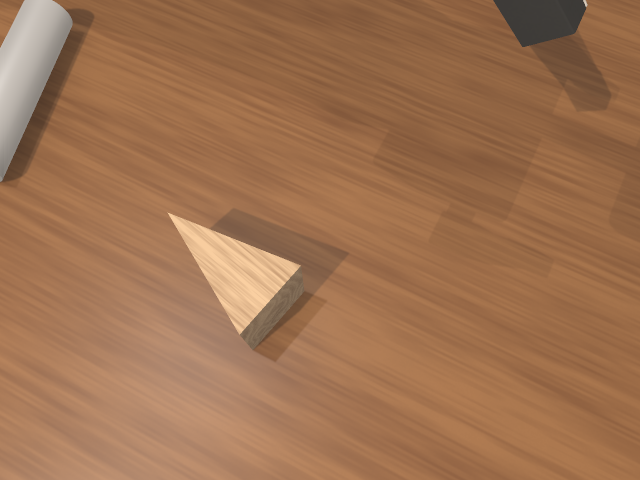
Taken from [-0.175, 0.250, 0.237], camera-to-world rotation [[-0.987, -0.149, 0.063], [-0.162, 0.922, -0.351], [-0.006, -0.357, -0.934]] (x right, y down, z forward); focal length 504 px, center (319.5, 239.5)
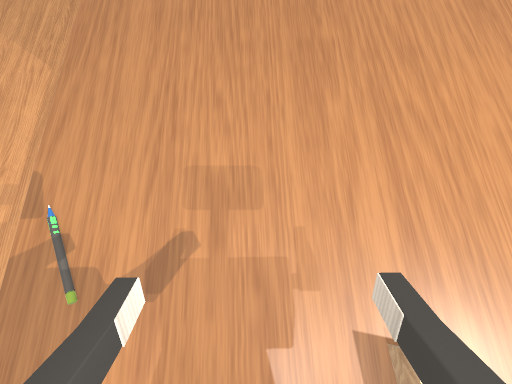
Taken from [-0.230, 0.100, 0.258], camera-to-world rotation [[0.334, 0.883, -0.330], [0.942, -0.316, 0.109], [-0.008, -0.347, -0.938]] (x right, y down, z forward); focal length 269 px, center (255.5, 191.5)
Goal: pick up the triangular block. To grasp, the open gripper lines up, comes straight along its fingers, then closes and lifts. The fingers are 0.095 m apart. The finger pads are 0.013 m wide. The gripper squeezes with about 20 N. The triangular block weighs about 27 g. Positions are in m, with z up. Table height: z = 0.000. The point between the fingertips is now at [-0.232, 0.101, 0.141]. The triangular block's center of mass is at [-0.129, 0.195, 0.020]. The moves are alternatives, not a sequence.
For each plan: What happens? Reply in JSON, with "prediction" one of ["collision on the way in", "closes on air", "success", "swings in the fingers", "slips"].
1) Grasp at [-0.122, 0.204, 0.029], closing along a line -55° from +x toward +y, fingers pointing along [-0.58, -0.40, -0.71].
{"prediction": "success"}
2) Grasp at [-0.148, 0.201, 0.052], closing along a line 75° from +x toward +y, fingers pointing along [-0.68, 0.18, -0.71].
{"prediction": "closes on air"}
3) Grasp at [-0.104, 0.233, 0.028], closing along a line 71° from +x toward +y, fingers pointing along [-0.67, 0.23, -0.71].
{"prediction": "collision on the way in"}
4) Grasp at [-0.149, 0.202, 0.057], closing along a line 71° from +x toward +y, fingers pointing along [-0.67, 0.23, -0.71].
{"prediction": "closes on air"}
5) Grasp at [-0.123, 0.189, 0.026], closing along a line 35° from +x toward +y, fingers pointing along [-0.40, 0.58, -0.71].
{"prediction": "success"}
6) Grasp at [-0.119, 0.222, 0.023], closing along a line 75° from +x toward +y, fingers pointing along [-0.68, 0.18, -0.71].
{"prediction": "success"}
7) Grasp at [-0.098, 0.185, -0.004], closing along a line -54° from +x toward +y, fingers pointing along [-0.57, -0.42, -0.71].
{"prediction": "collision on the way in"}
